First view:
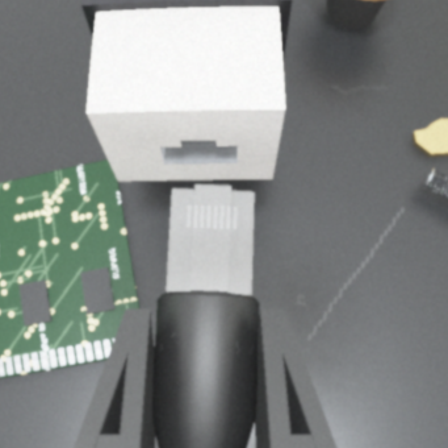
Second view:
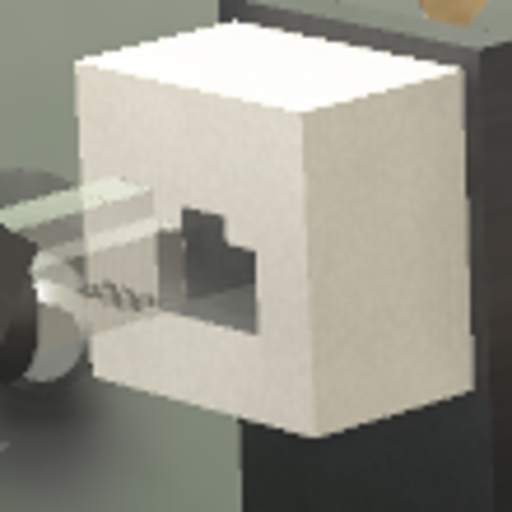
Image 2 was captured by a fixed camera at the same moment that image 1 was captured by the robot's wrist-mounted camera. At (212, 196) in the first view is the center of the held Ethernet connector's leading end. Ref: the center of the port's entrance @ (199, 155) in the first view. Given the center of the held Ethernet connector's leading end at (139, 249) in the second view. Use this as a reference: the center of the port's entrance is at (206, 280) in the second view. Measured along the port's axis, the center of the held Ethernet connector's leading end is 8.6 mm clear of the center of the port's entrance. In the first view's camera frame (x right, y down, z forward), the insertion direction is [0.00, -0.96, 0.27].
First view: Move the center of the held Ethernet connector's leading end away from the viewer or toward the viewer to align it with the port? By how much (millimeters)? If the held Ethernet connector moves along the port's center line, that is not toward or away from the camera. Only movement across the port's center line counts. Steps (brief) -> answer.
The first view: tip at (212, 196), port at (199, 155)
The second view: tip at (139, 249), port at (206, 280)
Let g be the gap along the axis, d the offset away from the first view's camera, and s the offset to the right in the first view
s ≈ 2.0 mm
In the first view it looks 6.0 mm out along the axis: 0.92 g + 0.4 d = 6.0
In the second view it looks -3.7 mm across the axis (down is positive): 0.93 d + 0.37 s = -3.7
Solving: g = 8.6 mm, d = -4.8 mm
Answer: Away, 4.8 mm

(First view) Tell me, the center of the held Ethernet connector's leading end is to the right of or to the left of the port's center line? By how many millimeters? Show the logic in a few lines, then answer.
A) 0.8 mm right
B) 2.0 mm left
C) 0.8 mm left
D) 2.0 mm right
Tip at (212, 196), port at (199, 155)
Gap along the axis ≈ 8.6 mm
Pushed straight in, it lands at (212, 142)
Its miss has a component of 12.8 px to the right
Scale that way ≈ 6.47 px/mm
Offset = 12.8 / 6.47 = 2.0 mm
Answer: D

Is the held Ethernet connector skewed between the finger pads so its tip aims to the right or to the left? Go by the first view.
Right

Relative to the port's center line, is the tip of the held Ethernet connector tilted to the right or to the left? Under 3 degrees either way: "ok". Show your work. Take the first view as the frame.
Tip at (212, 196)
30 mm back along its center line: (204, 405)
If it were straight, that would be at (213, 405)
The difference has a component of 9.3 px to the left
At about 7.28 px/mm, that's 9.3 / 7.28 = 1.3 mm
Its back end leans asin(1.3 / 30) = 2° that way, so its tip points to the right
Answer: ok

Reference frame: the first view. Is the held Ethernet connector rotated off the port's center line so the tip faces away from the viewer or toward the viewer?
Toward

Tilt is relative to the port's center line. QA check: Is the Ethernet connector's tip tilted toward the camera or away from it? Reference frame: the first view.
The tip is tilted 2° toward the camera.
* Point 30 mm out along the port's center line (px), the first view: (199, 346)
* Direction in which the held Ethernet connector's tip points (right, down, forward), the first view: [0.04, -0.97, 0.23]
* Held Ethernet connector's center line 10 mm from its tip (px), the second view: (38, 280)
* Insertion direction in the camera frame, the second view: [0.75, -0.27, 0.60]
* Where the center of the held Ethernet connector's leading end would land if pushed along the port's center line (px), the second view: (221, 227)

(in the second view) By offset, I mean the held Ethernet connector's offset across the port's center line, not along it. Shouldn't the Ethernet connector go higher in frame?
No

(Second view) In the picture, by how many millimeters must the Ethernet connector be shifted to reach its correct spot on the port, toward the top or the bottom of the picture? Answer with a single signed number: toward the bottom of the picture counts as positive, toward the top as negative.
+3.7 mm

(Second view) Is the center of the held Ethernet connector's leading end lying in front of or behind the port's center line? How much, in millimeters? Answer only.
In front, 3.6 mm

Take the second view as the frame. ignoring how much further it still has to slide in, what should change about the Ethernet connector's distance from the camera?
make it farther
